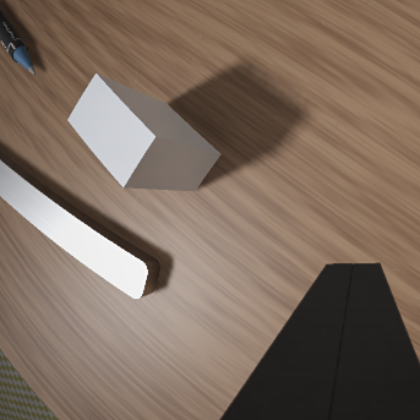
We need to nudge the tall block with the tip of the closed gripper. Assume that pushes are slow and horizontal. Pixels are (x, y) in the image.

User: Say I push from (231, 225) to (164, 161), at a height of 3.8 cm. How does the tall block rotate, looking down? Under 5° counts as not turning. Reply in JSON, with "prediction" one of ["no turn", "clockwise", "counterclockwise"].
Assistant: {"prediction": "no turn"}
